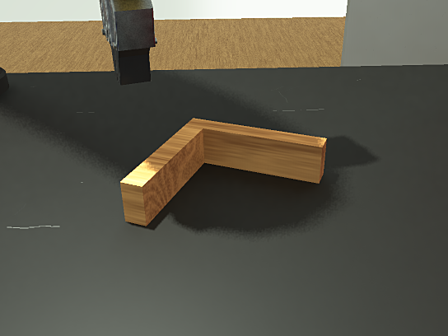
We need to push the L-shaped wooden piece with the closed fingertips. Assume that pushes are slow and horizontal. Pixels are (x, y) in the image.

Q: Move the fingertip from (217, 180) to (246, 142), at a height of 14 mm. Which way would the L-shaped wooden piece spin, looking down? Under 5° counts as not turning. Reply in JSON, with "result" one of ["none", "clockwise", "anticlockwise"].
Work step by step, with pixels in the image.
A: In the image, it goes mostly up.
The center of mass is at (215, 159).
The push's line passes right of the center of mass.
Pushing up, right of the center of mass, turns it counterclockwise.
Answer: {"result": "anticlockwise"}
